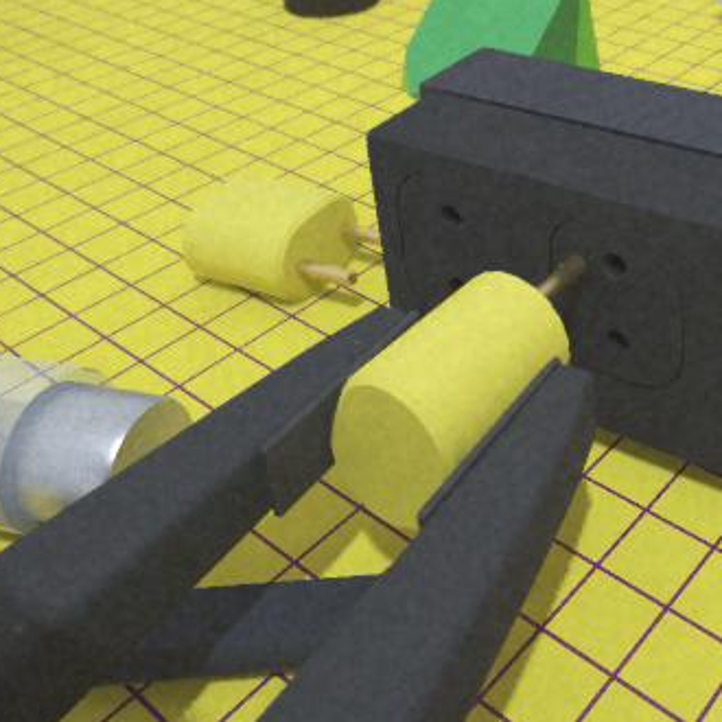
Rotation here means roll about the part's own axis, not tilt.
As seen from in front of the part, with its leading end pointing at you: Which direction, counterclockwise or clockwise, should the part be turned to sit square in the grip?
Clockwise

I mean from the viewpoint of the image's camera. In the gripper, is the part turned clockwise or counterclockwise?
Clockwise
